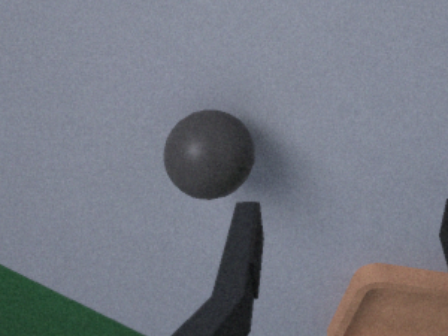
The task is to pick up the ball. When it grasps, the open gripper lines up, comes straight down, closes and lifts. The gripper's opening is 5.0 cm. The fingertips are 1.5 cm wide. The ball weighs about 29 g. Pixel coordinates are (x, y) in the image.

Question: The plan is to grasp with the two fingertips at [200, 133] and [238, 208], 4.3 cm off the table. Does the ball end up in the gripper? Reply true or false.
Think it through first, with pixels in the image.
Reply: Way in: clear.
The fingers overlap it by 0.3 cm from their tips.
They meet a corner or a slope.
That's too steep for friction to hold.
Answer: false
